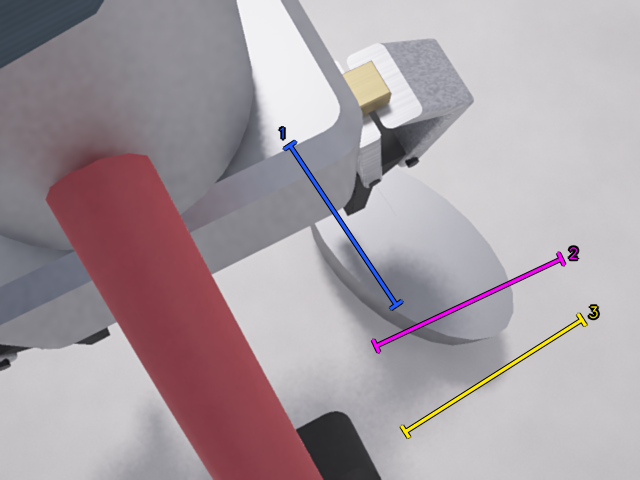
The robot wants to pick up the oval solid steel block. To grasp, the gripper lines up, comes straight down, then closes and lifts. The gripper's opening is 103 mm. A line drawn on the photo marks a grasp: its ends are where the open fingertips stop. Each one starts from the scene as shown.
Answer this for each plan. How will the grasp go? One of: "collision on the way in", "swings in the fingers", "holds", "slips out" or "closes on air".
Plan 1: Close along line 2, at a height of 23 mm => slips out
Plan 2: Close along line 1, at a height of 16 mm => collision on the way in
